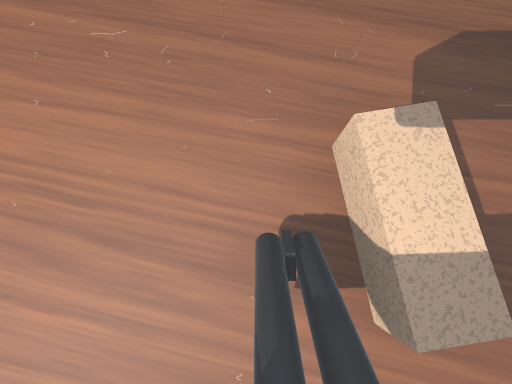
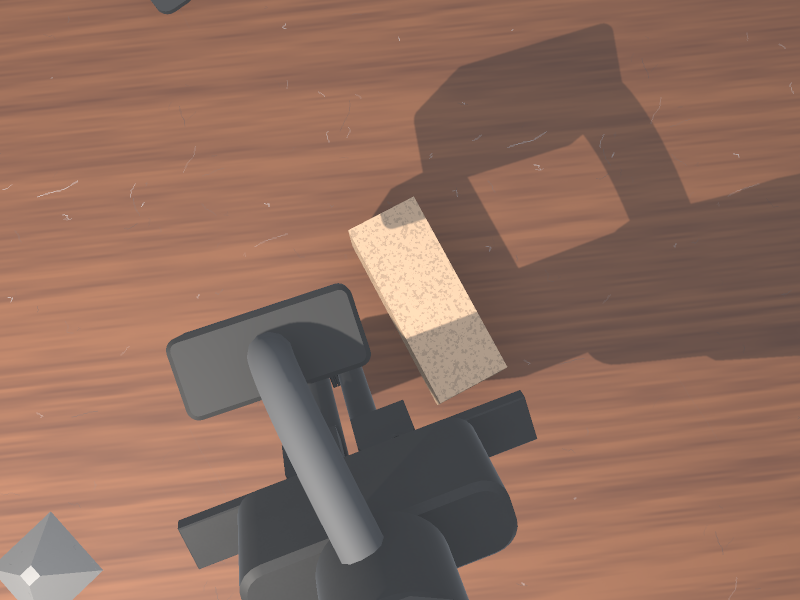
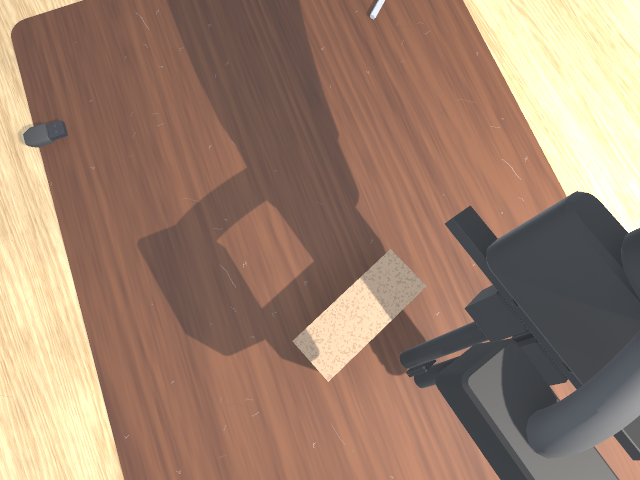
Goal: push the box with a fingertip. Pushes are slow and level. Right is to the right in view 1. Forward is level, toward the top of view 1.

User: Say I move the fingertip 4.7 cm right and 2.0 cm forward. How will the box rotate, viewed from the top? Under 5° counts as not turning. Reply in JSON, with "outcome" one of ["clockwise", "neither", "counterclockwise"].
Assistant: {"outcome": "clockwise"}

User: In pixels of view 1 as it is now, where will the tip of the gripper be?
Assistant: (392, 196)
